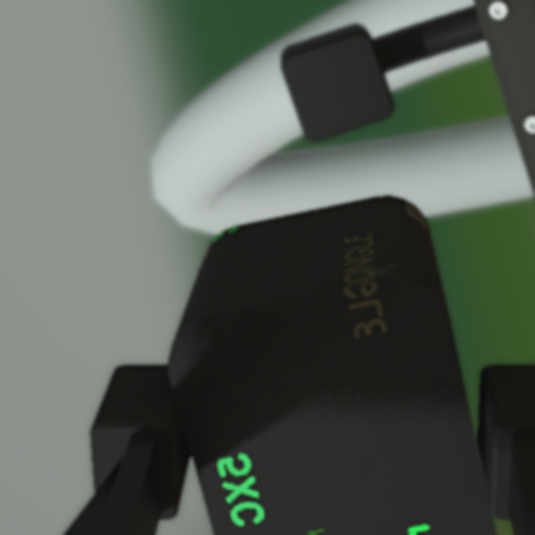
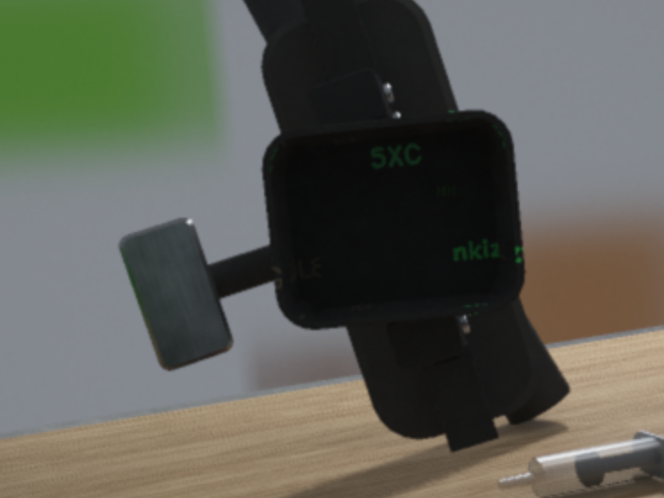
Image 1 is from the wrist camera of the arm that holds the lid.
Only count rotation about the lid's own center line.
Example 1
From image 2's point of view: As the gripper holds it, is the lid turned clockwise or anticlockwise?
clockwise

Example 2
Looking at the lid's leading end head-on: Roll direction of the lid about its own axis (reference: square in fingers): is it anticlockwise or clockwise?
clockwise

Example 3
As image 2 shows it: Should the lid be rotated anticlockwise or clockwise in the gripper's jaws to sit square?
anticlockwise
